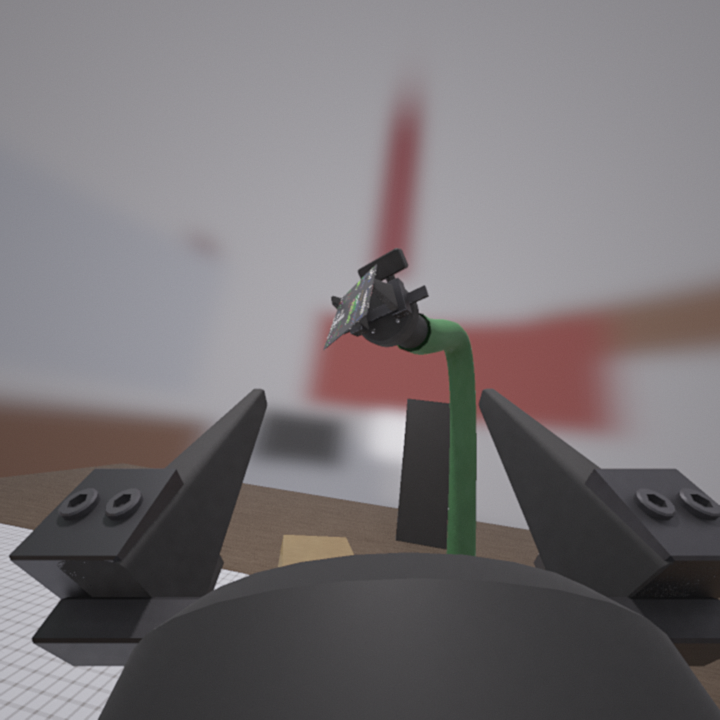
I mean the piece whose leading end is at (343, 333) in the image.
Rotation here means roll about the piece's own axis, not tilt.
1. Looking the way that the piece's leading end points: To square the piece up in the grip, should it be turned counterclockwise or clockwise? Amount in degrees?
Counterclockwise, 14°
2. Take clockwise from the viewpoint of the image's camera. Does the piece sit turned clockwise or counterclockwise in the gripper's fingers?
Counterclockwise
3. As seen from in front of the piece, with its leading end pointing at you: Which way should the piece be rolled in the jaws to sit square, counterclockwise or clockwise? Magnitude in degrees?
Clockwise, 14°
